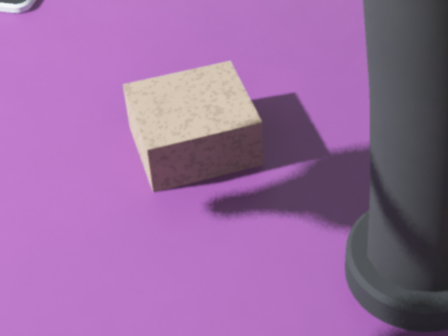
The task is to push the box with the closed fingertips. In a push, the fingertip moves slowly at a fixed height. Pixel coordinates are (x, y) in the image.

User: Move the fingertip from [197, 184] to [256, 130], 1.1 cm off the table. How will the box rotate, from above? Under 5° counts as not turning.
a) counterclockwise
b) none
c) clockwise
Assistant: a
